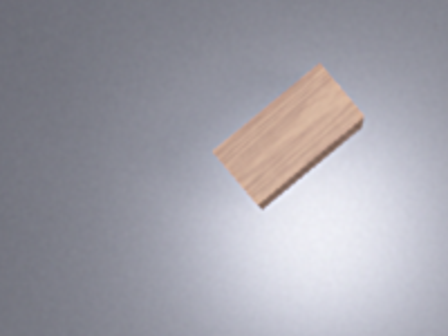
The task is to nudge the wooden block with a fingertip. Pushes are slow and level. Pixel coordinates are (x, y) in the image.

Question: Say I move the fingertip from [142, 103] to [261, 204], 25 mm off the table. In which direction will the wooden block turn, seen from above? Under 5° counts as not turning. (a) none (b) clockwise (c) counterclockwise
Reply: c
